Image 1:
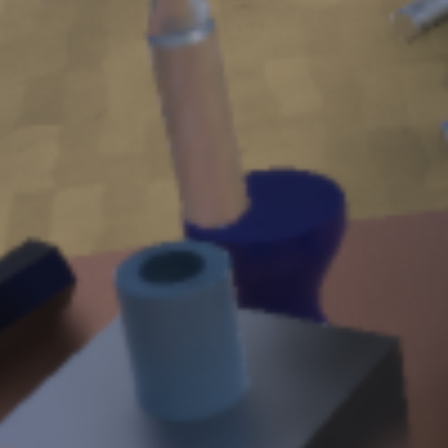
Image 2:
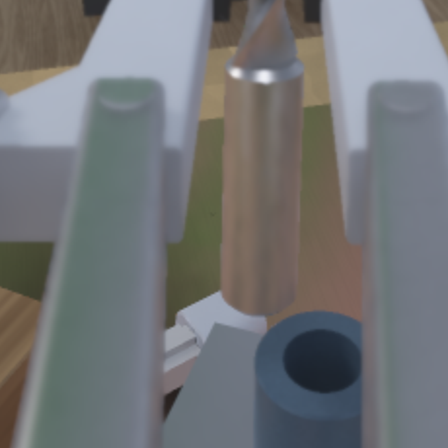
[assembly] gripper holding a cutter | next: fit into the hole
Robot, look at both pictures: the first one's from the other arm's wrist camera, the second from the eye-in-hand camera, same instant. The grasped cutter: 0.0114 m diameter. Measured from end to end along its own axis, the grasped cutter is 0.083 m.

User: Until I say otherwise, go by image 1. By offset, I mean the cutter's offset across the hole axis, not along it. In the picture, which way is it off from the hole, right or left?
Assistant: right
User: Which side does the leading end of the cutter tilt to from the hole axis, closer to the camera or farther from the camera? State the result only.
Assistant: Farther
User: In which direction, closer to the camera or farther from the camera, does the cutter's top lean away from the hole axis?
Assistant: Closer
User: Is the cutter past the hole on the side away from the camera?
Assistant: No
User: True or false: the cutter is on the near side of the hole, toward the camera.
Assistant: True
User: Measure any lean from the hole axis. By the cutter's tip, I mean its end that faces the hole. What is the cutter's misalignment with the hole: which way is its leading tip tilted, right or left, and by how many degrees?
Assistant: Right, 3 degrees
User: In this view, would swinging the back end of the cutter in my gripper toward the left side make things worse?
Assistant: Yes
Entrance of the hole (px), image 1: (171, 267)
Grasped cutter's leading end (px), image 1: (216, 213)
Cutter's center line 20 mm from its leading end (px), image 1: (197, 113)
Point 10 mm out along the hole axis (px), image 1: (163, 217)
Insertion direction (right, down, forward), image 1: [0.08, 0.79, 0.60]
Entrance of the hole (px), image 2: (322, 359)
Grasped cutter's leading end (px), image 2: (258, 296)
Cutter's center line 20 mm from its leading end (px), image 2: (262, 170)
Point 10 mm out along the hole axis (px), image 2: (324, 303)
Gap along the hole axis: 11 mm
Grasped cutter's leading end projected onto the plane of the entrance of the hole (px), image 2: (258, 357)
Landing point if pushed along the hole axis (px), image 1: (224, 267)
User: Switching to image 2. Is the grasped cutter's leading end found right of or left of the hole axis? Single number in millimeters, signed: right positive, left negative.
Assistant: -10
